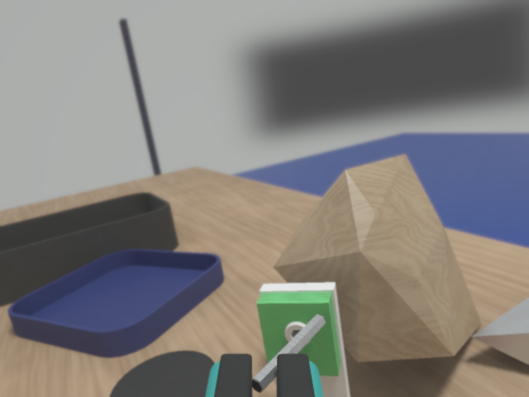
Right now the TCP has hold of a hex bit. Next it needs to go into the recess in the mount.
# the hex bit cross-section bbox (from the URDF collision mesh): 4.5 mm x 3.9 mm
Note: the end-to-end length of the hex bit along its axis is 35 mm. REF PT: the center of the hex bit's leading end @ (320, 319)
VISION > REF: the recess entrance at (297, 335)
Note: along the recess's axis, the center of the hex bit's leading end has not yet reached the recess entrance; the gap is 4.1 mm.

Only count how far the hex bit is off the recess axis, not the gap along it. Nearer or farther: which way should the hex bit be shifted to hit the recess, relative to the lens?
Farther
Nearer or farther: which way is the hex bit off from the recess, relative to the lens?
Nearer
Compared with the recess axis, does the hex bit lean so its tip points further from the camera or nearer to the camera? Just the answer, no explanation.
nearer
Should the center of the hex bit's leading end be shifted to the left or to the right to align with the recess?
left
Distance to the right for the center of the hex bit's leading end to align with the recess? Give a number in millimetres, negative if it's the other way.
-6
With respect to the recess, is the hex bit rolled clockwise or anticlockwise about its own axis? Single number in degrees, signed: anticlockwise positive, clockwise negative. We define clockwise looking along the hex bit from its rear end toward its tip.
-9
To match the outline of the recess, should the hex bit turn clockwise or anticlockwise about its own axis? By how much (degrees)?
9° anticlockwise
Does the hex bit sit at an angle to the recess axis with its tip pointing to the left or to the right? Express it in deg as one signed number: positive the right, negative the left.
19
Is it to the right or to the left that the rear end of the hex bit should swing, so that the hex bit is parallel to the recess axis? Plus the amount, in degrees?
19° right
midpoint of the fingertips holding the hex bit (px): (264, 375)
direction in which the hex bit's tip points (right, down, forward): [0.59, -0.29, 0.75]
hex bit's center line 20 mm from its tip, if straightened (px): (310, 358)
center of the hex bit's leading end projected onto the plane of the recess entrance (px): (321, 313)
